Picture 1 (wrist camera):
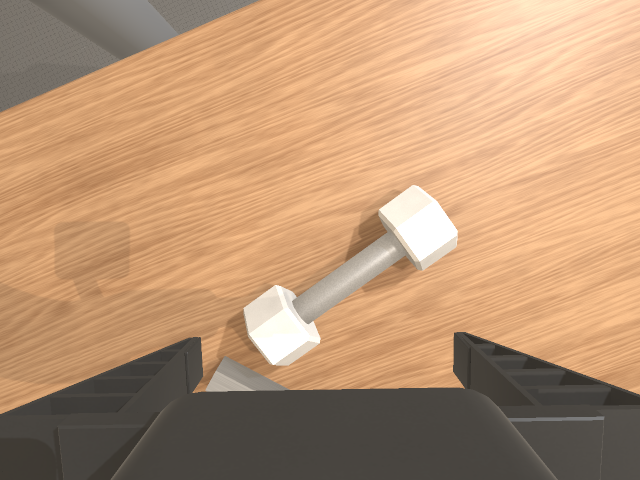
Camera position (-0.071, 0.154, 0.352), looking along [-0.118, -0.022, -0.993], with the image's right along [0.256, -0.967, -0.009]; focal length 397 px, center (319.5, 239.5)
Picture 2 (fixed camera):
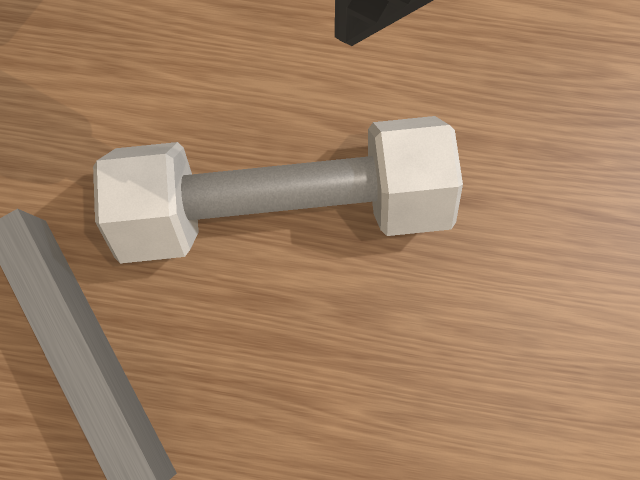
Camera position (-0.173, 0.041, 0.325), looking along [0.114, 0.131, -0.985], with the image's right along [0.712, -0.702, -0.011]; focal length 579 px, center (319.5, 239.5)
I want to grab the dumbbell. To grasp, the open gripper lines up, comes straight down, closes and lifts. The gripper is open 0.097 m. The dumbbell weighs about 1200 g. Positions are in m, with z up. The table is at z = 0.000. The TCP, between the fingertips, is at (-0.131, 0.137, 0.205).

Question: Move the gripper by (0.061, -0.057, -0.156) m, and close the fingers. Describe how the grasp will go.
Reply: It slips out of the fingers as they lift.

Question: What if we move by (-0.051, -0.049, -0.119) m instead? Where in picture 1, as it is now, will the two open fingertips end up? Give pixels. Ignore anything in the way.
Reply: (305, 370) and (443, 368)

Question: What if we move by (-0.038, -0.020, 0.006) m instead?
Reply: (226, 465) and (478, 461)

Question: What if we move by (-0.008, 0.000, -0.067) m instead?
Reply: (235, 319) and (410, 316)

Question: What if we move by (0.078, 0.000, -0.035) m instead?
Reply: (263, 166) and (479, 161)

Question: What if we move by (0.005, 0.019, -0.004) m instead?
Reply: (160, 329) and (406, 324)

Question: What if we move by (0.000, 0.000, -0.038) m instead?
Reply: (225, 324) and (427, 320)

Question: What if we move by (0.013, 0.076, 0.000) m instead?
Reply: (16, 276) and (271, 270)

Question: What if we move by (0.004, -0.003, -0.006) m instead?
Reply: (216, 343) and (458, 338)
